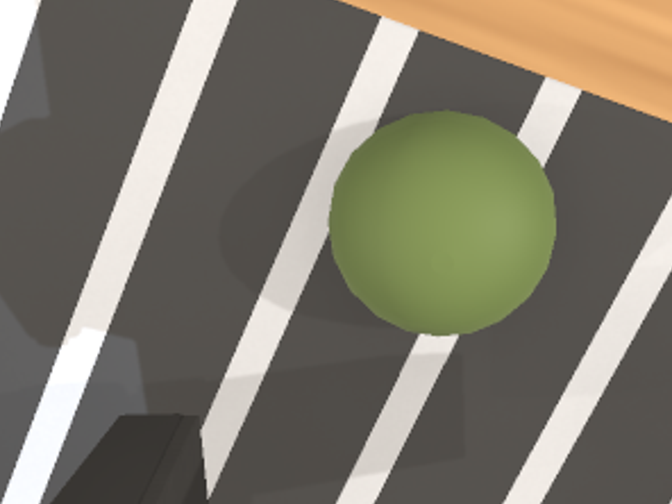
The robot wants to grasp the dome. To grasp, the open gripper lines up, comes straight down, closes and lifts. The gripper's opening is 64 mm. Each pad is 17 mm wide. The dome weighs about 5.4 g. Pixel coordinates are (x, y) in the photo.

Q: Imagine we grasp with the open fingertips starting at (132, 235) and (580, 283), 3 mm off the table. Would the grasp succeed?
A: Yes
